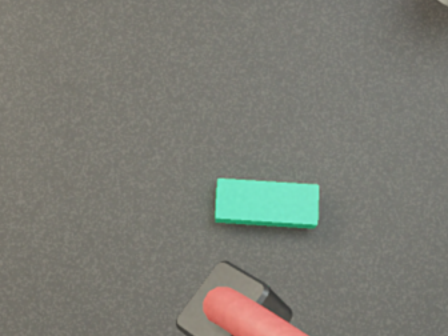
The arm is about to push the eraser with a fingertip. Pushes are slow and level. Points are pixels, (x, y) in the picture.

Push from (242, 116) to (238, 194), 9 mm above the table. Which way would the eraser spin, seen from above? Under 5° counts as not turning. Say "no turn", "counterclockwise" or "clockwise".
counterclockwise
